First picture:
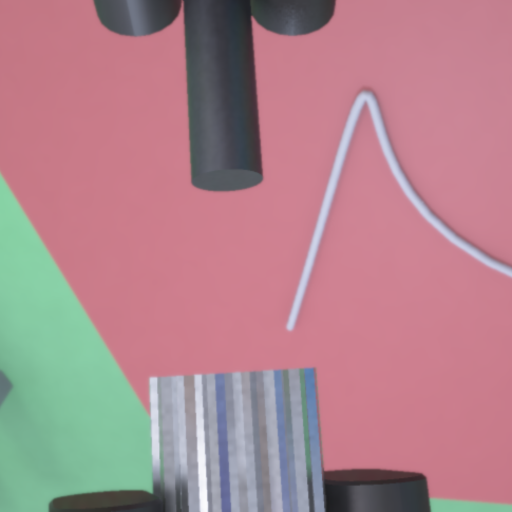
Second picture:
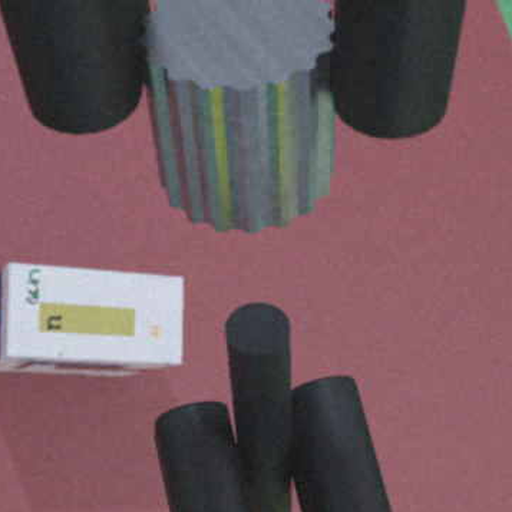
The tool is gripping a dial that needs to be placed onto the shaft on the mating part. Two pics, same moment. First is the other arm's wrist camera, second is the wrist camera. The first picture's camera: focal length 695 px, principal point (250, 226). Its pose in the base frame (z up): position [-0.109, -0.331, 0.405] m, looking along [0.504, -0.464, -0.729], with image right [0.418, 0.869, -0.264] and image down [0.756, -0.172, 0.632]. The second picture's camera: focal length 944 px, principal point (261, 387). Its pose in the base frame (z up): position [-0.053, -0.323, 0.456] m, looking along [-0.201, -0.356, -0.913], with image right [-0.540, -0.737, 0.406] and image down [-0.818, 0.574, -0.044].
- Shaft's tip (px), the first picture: (227, 180)
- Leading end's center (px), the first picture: (233, 372)
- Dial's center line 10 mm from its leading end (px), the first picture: (237, 457)
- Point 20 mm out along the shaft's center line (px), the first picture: (236, 345)
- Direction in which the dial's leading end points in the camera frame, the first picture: [-0.06, -0.98, 0.20]
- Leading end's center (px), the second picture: (246, 172)
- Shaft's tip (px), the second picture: (257, 327)
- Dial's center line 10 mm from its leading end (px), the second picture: (242, 102)
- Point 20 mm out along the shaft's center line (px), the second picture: (251, 224)
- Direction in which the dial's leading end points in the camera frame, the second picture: [0.04, 0.59, 0.81]
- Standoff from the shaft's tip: 22.9 mm
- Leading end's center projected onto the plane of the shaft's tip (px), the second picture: (253, 295)
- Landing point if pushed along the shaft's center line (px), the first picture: (223, 194)
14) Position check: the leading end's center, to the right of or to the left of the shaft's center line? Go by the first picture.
Left
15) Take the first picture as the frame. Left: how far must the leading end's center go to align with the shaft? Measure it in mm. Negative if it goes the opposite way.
-0.6
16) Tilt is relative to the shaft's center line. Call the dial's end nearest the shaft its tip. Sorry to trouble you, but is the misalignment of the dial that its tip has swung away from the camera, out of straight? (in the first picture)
No
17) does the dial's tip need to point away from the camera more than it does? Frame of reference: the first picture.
yes
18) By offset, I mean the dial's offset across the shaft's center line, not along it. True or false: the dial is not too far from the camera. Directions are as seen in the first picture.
False
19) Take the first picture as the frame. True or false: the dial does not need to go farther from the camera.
True
